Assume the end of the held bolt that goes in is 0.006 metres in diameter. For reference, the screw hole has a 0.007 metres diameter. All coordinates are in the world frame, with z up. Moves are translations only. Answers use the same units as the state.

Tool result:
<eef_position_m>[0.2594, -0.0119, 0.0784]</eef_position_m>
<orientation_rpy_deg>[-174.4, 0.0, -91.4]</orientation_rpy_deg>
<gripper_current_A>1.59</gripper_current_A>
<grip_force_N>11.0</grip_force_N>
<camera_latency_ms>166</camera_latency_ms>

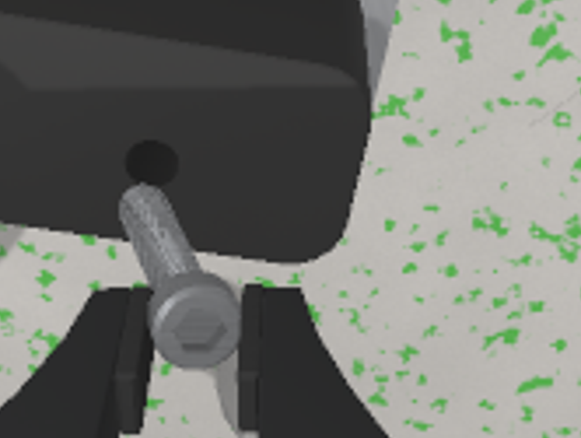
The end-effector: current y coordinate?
-0.0119 m

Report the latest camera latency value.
166 ms

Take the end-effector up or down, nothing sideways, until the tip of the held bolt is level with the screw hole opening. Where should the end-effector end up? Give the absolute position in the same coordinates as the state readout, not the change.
[0.2594, -0.0119, 0.0679]
